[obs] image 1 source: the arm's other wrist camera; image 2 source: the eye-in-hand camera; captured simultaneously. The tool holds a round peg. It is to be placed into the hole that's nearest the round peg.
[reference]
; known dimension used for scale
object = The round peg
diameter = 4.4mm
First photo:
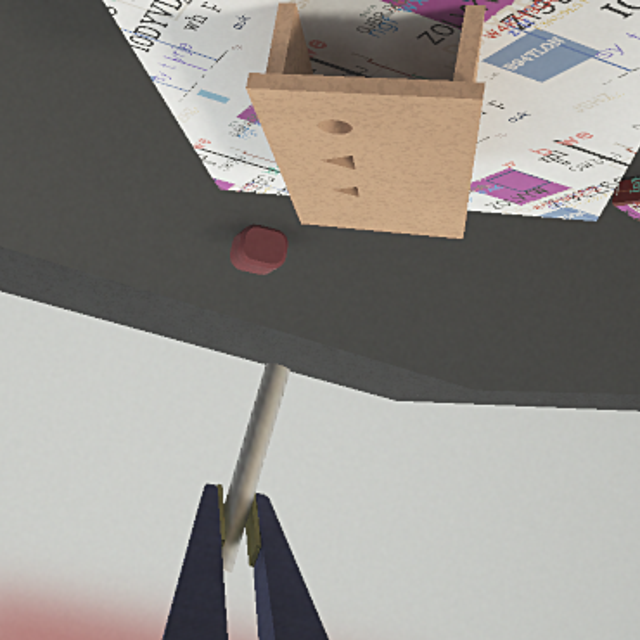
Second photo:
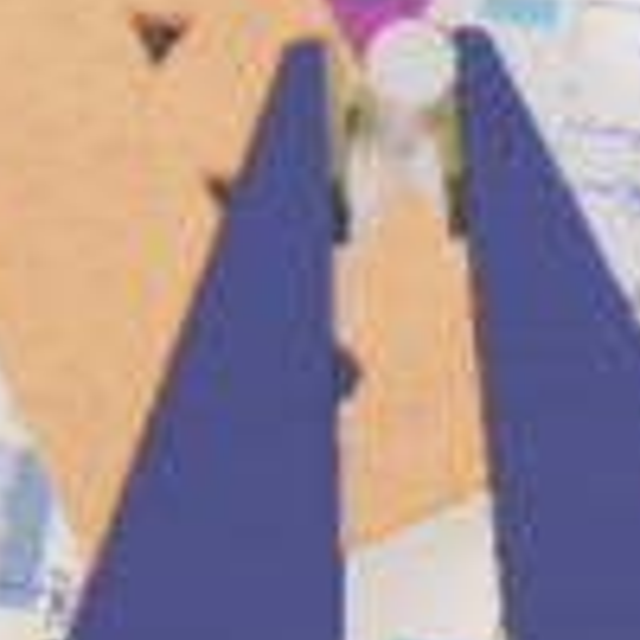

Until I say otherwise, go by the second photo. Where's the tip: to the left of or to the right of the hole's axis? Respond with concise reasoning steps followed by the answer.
Tip at (342, 214), hole at (325, 370)
Gap along the axis ≈ 44.9 mm
Pushed straight in, it lands at (365, 404)
Its miss has a component of 34.7 px right
Scale that way ≈ 12.46 px/mm
Offset = 34.7 / 12.46 = 2.8 mm
So: right
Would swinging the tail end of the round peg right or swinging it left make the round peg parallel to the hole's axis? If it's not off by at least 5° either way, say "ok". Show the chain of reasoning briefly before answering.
Tip at (342, 214)
30 mm back along its center line: (398, 91)
If it were straight, that would be at (319, 20)
The difference has a component of 68.1 px right
At about 19.16 px/mm, that's 68.1 / 19.16 = 3.6 mm
Its tail end leans asin(3.6 / 30) = 7° that way, so its tip points left
So: left
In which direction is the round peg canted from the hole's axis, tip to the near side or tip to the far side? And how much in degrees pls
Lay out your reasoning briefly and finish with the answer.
Tip at (342, 214)
30 mm back along its center line: (398, 91)
If it were straight, that would be at (319, 20)
The difference has a component of 77.6 px to the near side
At about 17.59 px/mm, that's 77.6 / 17.59 = 4.4 mm
Its tail end leans asin(4.4 / 30) = 8° that way, so its tip points to the far side
So: far side, 8°
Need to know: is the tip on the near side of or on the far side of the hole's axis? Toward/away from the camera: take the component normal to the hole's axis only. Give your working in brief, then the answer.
The second photo: tip at (342, 214), hole at (325, 370)
The first photo: tip at (277, 368), hole at (335, 127)
Let g be the gap along the axis, d the offset away from the second photo's camera, and s the offset to the right in the second photo
s ≈ 2.8 mm
In the second photo it looks 9.6 mm out along the axis: 0.28 g + 0.96 d - 0.02 s = 9.6
In the first photo it looks 40.1 mm out along the axis: 0.92 g + 0.38 d - 0.05 s = 40.1
Solving: g = 45.0 mm, d = -3.1 mm
So: near side
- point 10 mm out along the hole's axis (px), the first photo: (325, 181)
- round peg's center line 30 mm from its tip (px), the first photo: (228, 536)
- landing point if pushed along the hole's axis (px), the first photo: (323, 117)
